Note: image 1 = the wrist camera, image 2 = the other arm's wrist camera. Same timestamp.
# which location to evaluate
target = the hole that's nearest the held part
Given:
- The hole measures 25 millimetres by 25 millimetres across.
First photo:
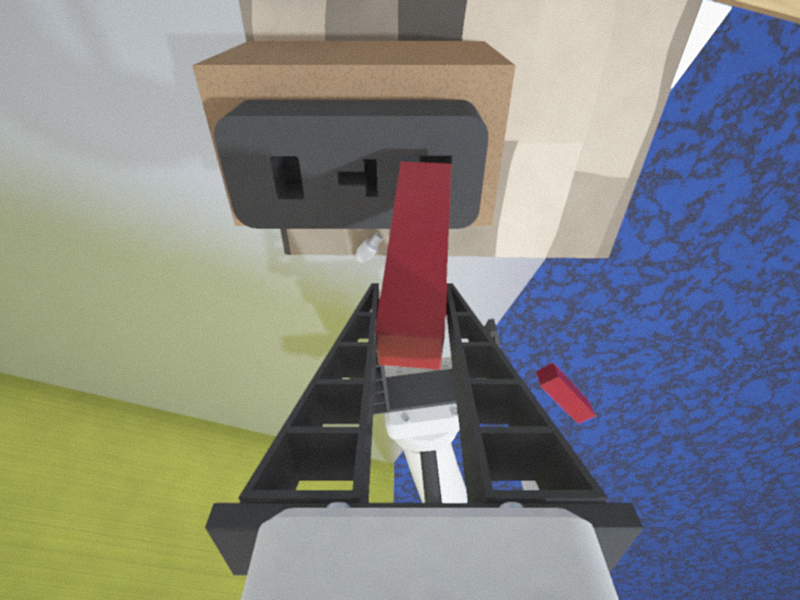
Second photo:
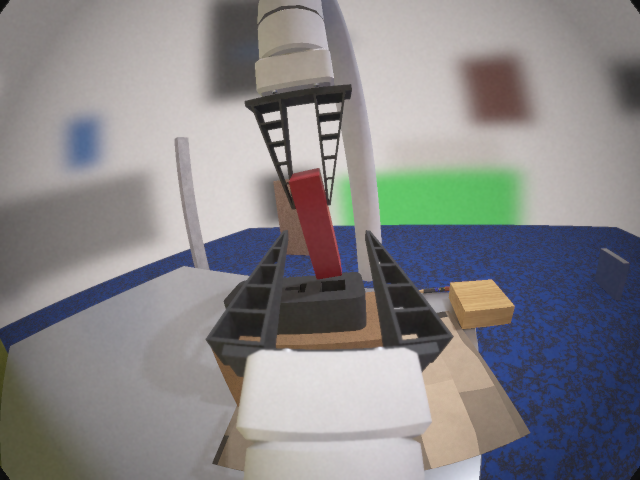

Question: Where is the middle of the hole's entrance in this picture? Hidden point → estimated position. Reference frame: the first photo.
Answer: x=427, y=178

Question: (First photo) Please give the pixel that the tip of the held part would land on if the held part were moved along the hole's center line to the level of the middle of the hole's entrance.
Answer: x=423, y=171

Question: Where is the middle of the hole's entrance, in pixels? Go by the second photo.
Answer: x=332, y=285

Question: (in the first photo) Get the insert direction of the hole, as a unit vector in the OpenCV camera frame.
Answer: [0.00, -0.61, 0.79]

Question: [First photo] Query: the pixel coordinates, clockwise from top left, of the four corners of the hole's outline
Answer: x=404, y=155, x=452, y=155, x=448, y=200, x=404, y=200

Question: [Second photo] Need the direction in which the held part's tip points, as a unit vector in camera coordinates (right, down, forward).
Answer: [0.22, 0.85, 0.48]

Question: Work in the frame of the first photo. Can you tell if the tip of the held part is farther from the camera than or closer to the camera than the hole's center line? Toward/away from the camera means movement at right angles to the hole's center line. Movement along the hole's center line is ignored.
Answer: closer

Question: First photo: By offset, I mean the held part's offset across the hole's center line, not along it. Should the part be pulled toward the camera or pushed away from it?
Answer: pushed

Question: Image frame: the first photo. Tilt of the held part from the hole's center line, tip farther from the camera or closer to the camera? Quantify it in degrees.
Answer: closer, 15°

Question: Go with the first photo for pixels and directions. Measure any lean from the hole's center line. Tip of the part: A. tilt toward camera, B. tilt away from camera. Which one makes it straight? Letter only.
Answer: B

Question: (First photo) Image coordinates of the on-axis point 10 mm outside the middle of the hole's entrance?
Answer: x=428, y=185

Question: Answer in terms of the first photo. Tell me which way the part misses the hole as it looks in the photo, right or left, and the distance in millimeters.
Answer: Left, 1.4 millimeters

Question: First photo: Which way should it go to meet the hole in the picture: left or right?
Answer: Right

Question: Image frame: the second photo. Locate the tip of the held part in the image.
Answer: x=329, y=270

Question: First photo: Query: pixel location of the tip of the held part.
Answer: x=425, y=182

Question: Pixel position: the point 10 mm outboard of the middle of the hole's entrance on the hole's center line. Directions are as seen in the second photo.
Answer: x=331, y=276

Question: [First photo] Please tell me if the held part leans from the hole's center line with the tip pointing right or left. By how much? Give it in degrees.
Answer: right, 8°

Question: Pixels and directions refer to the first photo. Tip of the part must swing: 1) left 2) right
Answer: 1

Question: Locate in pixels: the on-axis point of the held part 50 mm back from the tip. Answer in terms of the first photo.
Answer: x=418, y=254

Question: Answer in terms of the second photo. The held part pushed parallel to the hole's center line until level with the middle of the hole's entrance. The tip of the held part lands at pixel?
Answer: x=330, y=284

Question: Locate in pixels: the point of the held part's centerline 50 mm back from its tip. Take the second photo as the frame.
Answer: x=318, y=226

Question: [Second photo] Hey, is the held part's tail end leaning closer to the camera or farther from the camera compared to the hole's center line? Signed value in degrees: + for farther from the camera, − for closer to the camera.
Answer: -16

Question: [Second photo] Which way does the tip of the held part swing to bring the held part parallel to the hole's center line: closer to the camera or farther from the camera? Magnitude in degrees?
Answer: closer, 16°

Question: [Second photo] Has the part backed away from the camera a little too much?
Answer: Yes

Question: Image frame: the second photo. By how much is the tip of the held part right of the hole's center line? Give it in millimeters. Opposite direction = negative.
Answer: -1.8

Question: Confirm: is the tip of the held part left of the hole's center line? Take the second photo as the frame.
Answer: yes
